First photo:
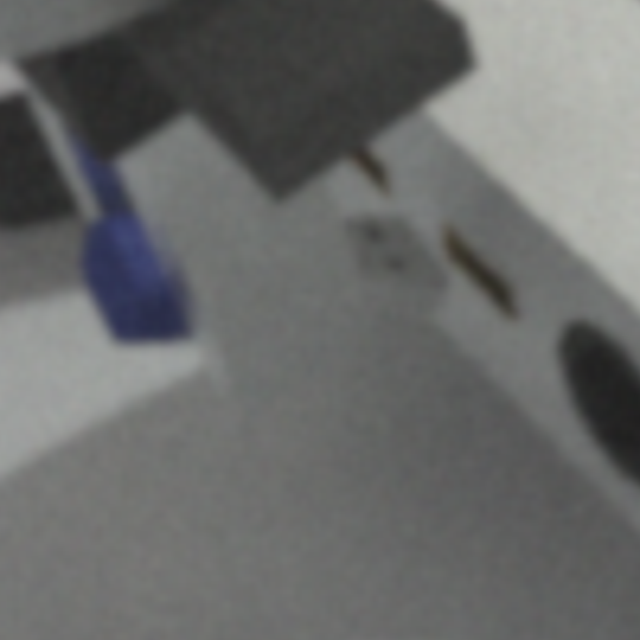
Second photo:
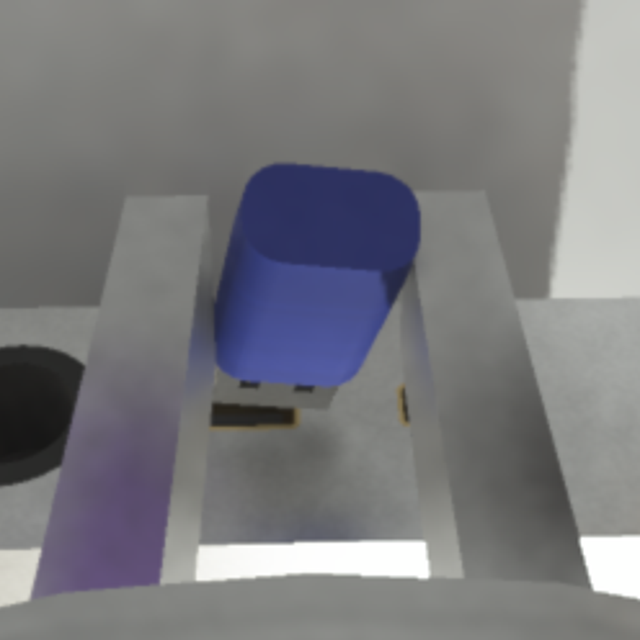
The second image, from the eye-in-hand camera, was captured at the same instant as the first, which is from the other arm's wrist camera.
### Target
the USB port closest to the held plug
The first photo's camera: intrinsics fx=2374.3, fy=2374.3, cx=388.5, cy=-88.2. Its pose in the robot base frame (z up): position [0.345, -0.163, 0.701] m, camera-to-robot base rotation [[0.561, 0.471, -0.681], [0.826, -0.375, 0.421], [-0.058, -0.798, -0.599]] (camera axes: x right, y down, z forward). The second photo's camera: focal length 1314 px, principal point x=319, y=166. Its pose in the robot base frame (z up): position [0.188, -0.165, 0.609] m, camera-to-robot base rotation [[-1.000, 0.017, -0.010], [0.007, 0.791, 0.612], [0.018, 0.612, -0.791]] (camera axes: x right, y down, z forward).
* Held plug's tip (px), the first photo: x=423, y=263
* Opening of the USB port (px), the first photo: x=479, y=272
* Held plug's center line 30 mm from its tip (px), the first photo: x=167, y=276
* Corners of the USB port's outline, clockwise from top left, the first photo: x=444, y=222, x=513, y=289, x=514, y=322, x=446, y=255
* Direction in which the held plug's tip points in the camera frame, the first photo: [0.87, 0.03, 0.49]
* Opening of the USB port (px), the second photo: x=235, y=408
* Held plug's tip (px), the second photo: x=269, y=385
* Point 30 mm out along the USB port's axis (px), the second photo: x=220, y=182
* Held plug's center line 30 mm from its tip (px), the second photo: x=318, y=253
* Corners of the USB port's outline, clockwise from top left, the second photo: x=176, y=391, x=295, y=388, x=296, y=425, x=173, y=427
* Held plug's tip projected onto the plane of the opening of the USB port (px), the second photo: x=271, y=416
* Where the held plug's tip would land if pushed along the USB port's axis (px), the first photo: x=458, y=244
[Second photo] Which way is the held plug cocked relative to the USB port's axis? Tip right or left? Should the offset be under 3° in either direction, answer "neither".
Left
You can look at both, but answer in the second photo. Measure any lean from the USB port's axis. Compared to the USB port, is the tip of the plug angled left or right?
Left.
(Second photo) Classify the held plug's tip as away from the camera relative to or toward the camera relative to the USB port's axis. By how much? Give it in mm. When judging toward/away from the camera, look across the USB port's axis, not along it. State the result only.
Toward, 1.4 mm
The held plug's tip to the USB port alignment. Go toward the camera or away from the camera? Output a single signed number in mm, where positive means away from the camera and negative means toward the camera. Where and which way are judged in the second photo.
1.4
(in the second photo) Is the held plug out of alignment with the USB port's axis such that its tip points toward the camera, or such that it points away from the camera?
Away
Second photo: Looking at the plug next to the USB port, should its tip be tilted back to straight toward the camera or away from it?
Its tip should be tilted back toward the camera.
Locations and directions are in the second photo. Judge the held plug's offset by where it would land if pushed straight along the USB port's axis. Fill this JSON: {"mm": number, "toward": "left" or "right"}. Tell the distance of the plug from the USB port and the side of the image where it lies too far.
{"mm": 3.6, "toward": "right"}
